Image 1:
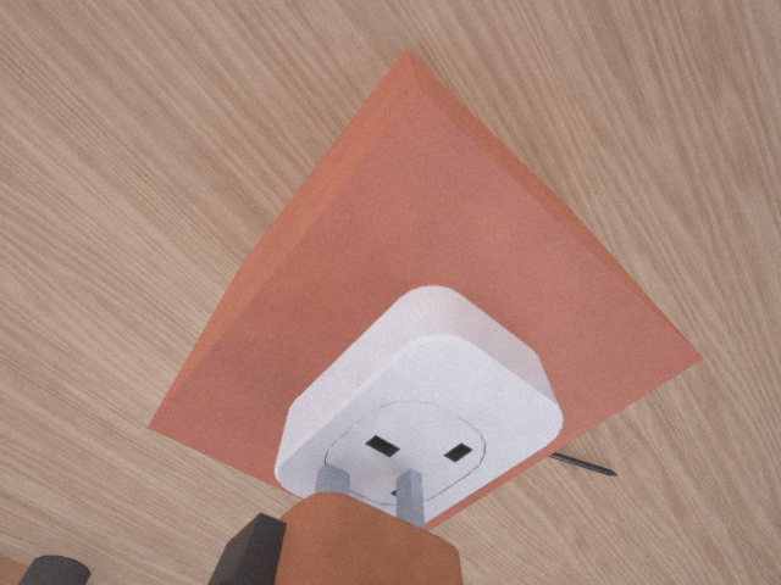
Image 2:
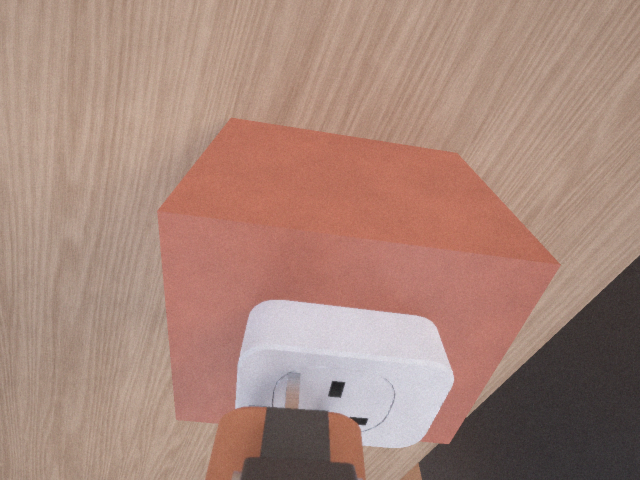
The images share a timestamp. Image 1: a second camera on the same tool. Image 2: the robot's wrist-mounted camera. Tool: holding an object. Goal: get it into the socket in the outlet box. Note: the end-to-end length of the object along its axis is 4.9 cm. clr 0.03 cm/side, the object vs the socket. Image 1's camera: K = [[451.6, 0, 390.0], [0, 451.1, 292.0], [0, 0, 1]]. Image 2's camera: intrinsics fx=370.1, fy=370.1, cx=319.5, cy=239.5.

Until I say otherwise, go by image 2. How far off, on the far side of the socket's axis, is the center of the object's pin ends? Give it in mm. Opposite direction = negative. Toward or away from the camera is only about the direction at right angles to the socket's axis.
-6.3
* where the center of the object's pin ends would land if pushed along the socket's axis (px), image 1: (357, 478)
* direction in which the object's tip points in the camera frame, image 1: [0.00, -0.54, 0.84]
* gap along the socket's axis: 1.1 mm
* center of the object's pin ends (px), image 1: (356, 481)
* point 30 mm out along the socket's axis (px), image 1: (407, 577)
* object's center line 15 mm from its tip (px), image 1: (353, 534)
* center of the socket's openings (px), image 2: (332, 402)
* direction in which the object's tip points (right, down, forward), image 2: [0.00, -0.54, 0.84]
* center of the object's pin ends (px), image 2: (291, 393)
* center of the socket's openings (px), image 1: (404, 458)
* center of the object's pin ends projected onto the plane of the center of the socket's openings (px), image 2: (291, 390)
